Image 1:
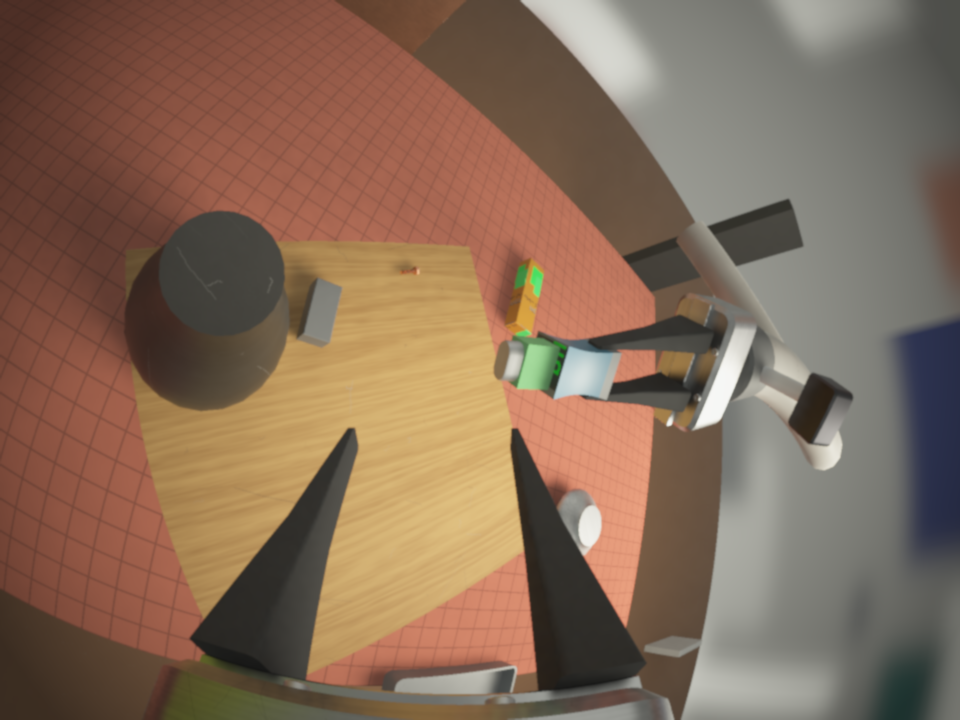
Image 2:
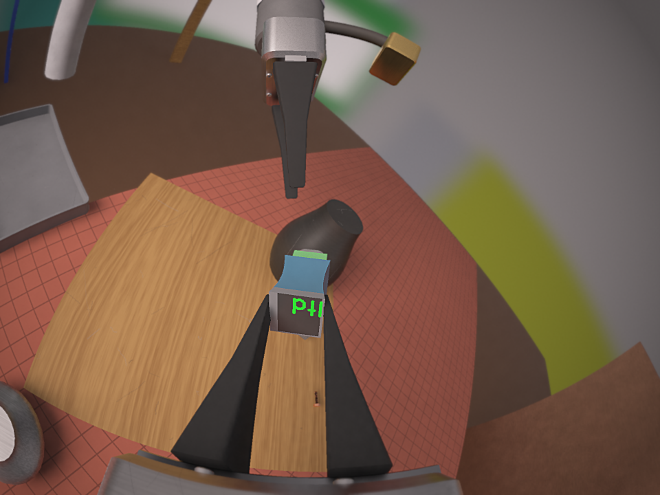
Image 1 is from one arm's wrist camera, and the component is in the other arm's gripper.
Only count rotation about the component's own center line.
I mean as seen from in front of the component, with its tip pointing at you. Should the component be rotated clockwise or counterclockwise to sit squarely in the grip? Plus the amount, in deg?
Clockwise, 5.1 deg
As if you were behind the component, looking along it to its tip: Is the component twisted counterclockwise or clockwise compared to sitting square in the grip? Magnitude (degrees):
Clockwise, 5.1 deg
